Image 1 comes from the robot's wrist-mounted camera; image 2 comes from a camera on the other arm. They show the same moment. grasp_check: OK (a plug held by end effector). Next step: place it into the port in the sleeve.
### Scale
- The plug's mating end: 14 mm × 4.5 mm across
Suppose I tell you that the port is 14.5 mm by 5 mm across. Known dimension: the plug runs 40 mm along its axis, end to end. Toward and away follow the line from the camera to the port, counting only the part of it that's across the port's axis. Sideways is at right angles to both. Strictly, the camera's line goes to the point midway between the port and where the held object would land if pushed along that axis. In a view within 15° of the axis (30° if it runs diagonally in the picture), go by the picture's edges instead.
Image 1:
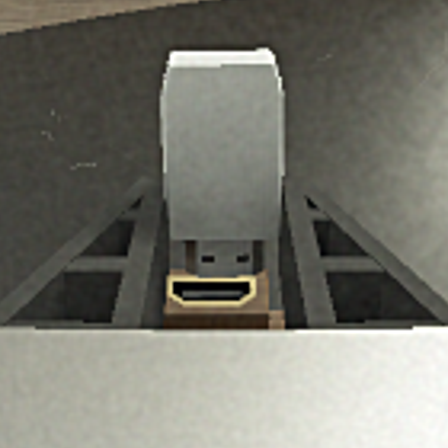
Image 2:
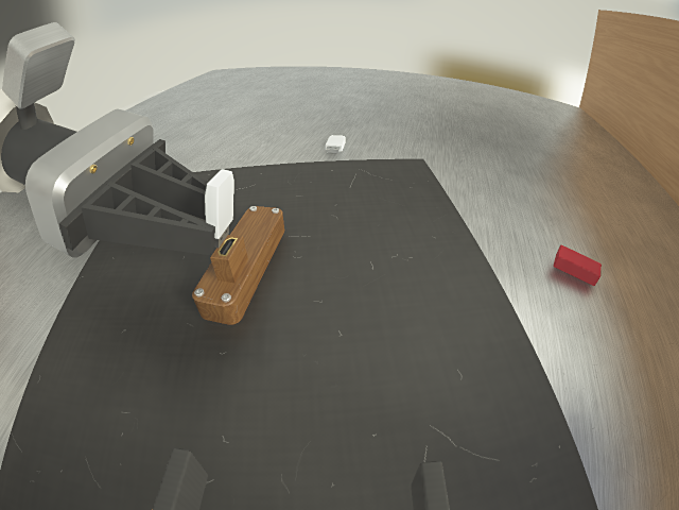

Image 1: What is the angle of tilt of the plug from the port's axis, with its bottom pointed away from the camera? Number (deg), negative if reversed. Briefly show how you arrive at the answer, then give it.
Bottom at (225, 271)
30 mm back along its center line: (222, 118)
If it were straight, that would be at (224, 139)
The difference has a component of 24.3 px further from the camera
At about 3.81 px/mm, that's 24.3 / 3.81 = 6.4 mm
Its rear end leans asin(6.4 / 30) = 12° that way, so its bottom points nearer to the camera
=> -12
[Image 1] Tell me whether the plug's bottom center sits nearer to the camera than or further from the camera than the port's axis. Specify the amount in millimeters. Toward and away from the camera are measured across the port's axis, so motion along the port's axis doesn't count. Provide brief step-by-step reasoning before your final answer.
Image 1: bottom at (225, 271), port at (211, 291)
Image 2: bottom at (220, 239), port at (226, 246)
Let g be the gap along the axis, d the offset away from image 1's camera, and s the offset to the right in image 1
s ≈ 2.6 mm
In image 1 it looks 3.5 mm out along the axis: 0.66 g + 0.75 d - 0.01 s = 3.5
In image 2 it looks 4.6 mm out along the axis: 0.8 g - 0.33 d - 0.5 s = 4.6
Solving: g = 6.8 mm, d = -1.3 mm
=> 1.3 mm nearer
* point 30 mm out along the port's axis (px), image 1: (208, 167)
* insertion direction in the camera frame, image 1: [0.01, 0.72, 0.69]
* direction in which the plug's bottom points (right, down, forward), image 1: [0.02, 0.85, 0.52]
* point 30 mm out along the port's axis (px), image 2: (215, 202)
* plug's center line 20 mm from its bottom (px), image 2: (219, 211)
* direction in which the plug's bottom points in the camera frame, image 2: [-0.21, 0.72, 0.67]
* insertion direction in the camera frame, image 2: [0.00, 0.75, 0.66]
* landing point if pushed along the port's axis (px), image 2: (223, 249)
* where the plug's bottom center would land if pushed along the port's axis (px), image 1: (225, 296)
